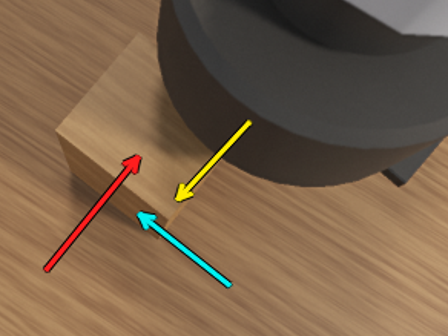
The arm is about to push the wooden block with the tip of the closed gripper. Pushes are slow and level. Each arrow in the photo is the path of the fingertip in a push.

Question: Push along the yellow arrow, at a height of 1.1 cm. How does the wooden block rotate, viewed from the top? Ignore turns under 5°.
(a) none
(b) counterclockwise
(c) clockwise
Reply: c
